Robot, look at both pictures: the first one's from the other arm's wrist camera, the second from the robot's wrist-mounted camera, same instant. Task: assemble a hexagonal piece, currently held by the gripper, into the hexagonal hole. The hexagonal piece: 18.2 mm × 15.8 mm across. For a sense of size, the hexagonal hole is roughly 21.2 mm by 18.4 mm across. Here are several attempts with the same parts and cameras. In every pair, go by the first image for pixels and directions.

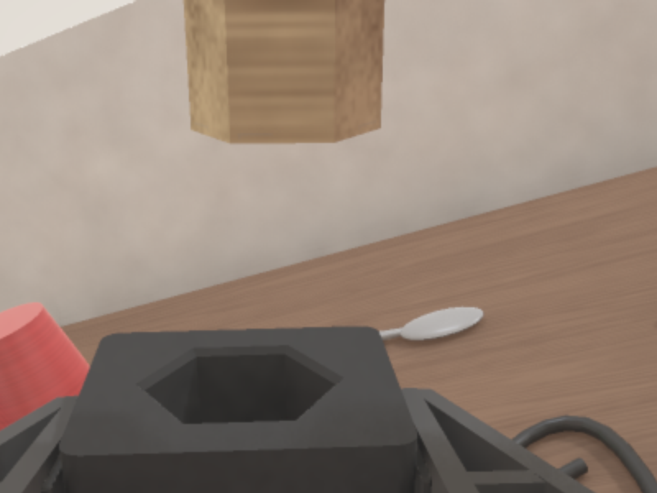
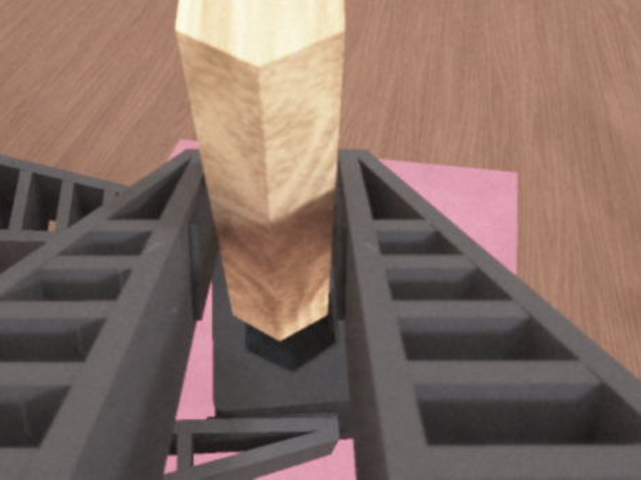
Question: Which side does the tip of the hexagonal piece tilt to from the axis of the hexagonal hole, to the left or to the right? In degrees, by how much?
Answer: 0°
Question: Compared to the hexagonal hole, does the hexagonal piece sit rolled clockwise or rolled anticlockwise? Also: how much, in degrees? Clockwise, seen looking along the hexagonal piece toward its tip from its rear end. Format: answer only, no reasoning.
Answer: clockwise, 5°
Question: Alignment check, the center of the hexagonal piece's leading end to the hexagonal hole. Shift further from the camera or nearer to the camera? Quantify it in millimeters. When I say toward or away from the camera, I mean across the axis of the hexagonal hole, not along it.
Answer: further, 1.3 mm
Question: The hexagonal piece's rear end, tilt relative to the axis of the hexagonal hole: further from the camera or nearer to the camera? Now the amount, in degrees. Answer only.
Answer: 0°
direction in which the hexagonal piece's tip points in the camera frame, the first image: [0.01, 0.90, 0.43]
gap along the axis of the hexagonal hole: 27.0 mm

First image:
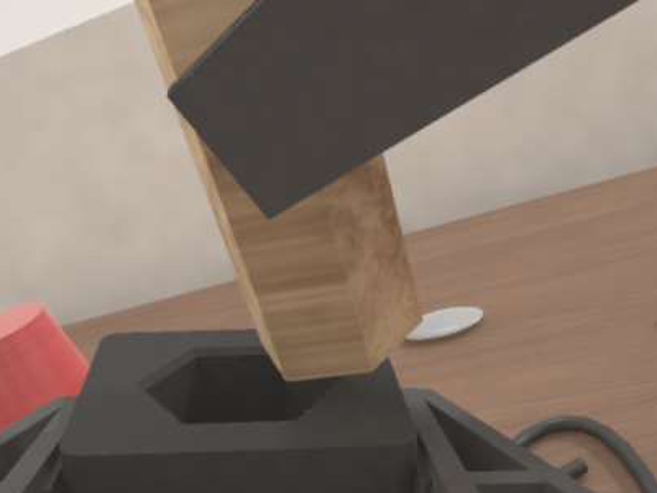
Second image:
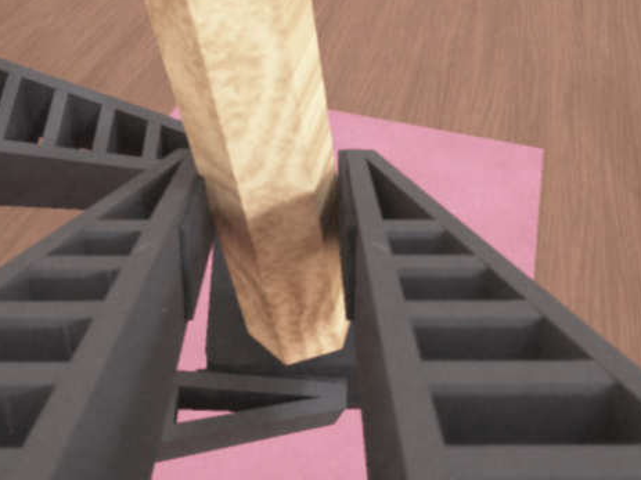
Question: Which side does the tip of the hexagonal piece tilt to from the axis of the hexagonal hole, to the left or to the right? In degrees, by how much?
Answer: right, 16°
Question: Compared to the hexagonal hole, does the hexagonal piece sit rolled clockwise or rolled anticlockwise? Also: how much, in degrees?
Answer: clockwise, 15°
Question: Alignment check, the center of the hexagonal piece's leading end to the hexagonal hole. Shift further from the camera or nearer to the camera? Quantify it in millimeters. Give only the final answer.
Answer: nearer, 0.7 mm
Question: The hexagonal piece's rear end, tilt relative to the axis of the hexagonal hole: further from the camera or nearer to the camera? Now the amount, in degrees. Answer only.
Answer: nearer, 11°
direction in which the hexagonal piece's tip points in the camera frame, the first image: [0.28, 0.77, 0.57]
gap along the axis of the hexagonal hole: 5.3 mm

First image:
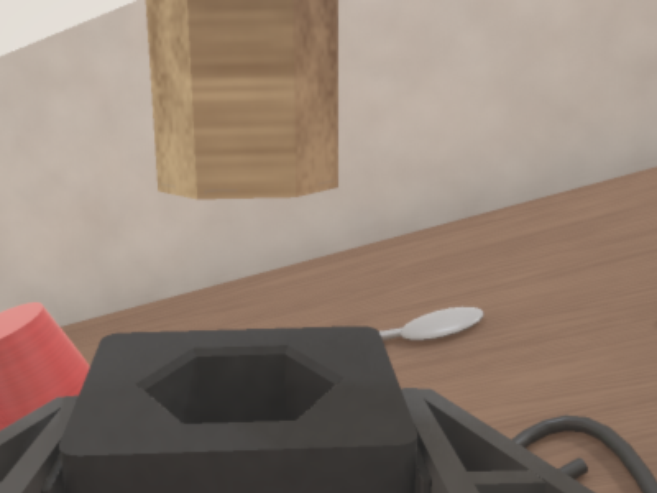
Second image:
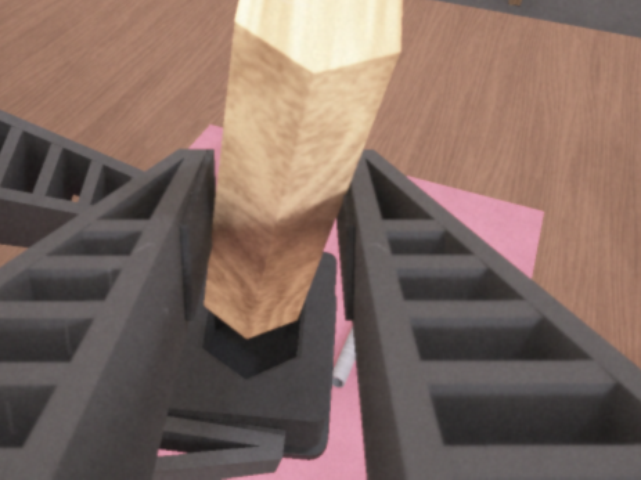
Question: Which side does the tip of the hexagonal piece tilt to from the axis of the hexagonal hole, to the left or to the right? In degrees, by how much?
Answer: 0°
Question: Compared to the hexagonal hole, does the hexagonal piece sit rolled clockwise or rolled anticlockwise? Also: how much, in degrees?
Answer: clockwise, 1°
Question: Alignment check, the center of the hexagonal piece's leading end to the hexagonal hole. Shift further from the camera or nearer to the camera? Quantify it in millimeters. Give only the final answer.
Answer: nearer, 0.8 mm
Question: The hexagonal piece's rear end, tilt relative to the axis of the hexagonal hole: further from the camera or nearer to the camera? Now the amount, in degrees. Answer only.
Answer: further, 6°
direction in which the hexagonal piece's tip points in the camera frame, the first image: [0.02, 0.95, 0.33]
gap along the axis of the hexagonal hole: 20.9 mm

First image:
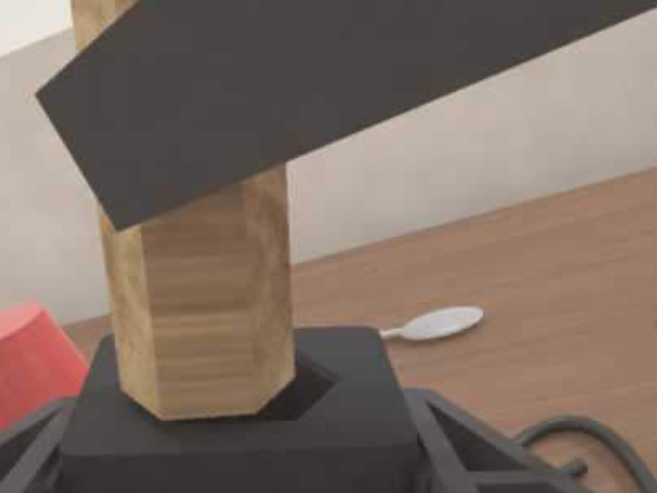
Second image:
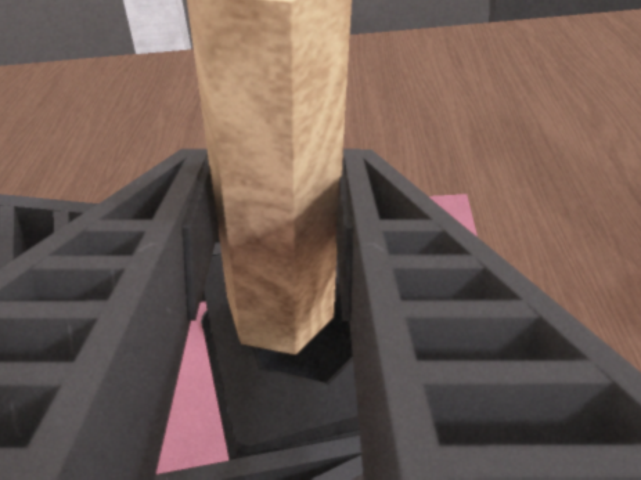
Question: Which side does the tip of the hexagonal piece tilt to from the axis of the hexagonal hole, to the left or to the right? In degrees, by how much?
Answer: right, 1°
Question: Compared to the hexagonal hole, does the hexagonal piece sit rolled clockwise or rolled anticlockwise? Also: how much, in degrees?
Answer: anticlockwise, 3°
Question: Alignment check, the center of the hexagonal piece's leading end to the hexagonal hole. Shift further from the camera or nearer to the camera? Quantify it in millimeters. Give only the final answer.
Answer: further, 3.9 mm
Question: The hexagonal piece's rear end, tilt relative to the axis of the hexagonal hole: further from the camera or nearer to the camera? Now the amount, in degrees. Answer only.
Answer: 0°
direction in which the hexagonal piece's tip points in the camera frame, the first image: [0.04, 0.90, 0.43]
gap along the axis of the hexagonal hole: 1.7 mm
